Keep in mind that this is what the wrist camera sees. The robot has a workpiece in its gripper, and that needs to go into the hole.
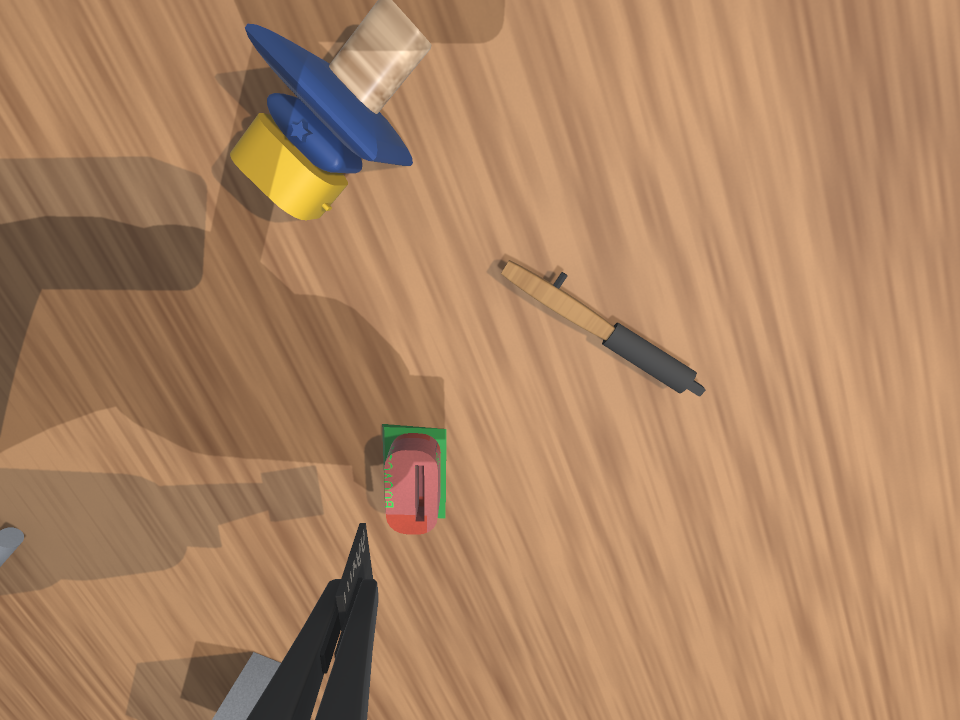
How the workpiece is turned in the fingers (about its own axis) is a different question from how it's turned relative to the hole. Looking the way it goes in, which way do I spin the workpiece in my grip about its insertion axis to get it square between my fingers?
Clockwise

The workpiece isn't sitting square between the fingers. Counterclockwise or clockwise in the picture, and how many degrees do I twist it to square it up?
Clockwise, 2°

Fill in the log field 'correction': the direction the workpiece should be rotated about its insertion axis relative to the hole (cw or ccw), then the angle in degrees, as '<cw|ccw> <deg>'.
cw 4

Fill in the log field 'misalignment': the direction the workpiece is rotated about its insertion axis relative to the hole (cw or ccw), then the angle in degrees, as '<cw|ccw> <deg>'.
ccw 4

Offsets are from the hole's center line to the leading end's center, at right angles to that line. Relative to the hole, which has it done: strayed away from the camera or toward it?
away

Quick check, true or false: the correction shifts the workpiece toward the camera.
True

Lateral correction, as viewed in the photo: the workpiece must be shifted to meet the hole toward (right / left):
Right

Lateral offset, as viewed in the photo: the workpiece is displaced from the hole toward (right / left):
Left
